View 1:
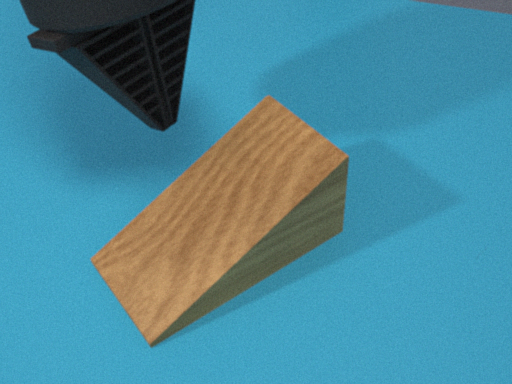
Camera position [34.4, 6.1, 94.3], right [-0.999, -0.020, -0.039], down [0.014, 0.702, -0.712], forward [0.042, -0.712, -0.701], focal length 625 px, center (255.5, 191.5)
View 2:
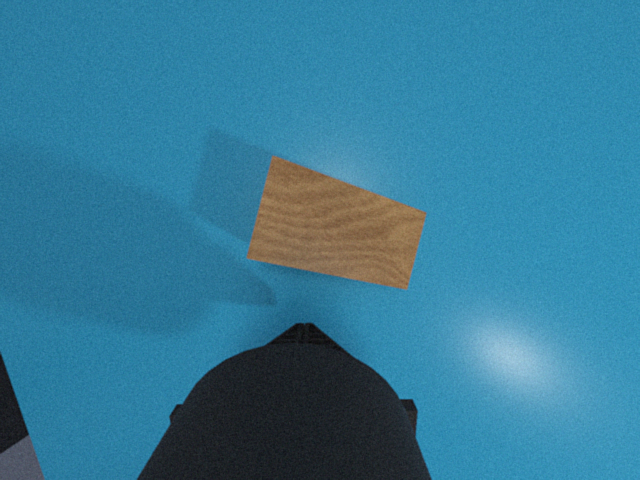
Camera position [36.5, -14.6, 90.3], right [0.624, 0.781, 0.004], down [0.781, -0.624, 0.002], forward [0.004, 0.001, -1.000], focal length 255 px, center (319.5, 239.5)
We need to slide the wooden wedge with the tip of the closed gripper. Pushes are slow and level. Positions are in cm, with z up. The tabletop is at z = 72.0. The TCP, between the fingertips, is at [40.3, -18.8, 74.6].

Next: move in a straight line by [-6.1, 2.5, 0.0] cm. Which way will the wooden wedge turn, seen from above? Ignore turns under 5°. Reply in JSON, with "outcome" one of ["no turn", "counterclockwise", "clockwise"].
{"outcome": "clockwise"}

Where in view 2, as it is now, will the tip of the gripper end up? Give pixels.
[274, 227]

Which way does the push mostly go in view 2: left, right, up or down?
up

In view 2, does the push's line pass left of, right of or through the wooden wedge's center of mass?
Left of it

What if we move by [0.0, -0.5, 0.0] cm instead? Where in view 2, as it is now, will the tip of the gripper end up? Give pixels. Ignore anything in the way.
[298, 334]
